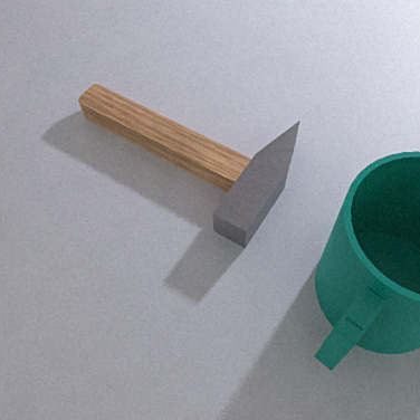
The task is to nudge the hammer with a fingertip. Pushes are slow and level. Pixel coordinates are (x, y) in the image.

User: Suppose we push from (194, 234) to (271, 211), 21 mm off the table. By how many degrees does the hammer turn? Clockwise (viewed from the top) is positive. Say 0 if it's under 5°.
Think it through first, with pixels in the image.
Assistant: In the image, it goes mostly right.
The center of mass is at (249, 183). Projected to the push's height, it's at (250, 177).
The push's line passes below the center of mass.
Pushing right, below the center of mass, turns it counterclockwise.
Answer: -32
